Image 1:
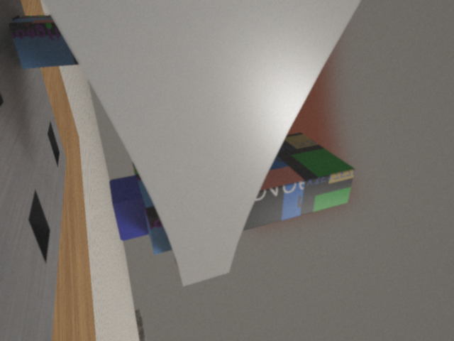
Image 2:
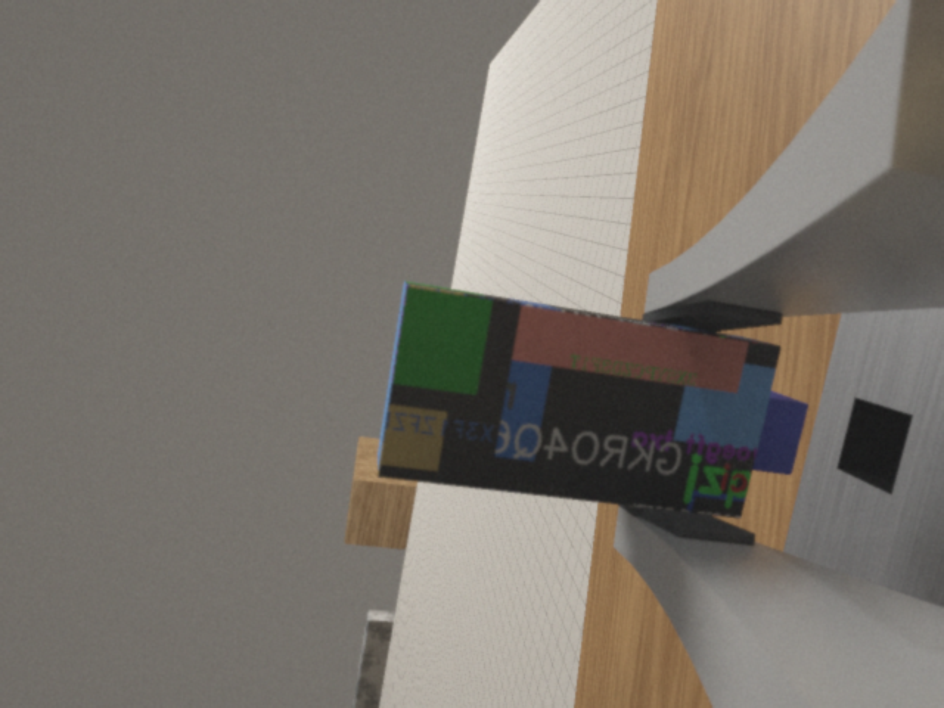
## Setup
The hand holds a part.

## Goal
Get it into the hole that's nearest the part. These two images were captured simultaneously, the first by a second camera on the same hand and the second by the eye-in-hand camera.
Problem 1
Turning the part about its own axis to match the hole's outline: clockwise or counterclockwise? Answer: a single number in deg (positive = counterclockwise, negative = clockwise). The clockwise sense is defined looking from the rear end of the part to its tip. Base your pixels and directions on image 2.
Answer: 0
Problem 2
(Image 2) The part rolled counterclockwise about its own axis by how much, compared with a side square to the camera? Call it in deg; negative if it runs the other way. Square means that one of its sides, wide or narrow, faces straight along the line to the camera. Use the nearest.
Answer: -10
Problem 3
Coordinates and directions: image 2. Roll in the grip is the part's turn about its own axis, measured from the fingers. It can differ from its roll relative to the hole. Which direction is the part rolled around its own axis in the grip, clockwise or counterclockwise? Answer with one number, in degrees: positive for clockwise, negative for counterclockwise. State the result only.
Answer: 10
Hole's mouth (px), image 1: [40, 225]
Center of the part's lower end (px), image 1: [114, 210]
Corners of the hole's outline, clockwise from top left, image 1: [35, 188], [50, 230], [46, 264], [28, 219]
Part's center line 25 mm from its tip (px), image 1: [209, 189]
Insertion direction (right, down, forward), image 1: [-0.93, 0.19, -0.32]
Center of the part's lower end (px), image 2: [779, 430]
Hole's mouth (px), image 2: [872, 443]
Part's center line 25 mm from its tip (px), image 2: [631, 409]
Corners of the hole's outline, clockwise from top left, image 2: [854, 397], [913, 415], [891, 495], [836, 468]
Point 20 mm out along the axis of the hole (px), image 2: [760, 427]
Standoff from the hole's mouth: 16.6 mm
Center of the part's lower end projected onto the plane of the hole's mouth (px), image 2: [872, 443]
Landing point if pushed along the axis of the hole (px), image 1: [40, 226]
